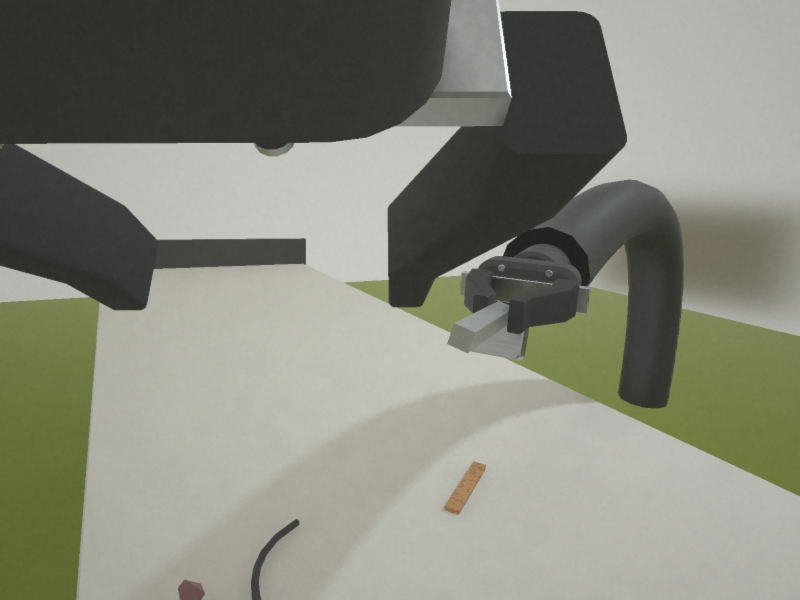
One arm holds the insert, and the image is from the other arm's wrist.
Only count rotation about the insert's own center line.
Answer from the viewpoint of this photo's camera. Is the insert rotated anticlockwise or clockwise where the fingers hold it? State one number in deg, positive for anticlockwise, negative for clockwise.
-14
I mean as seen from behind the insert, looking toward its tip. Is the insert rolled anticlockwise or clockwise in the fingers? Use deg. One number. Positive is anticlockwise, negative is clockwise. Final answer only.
+14
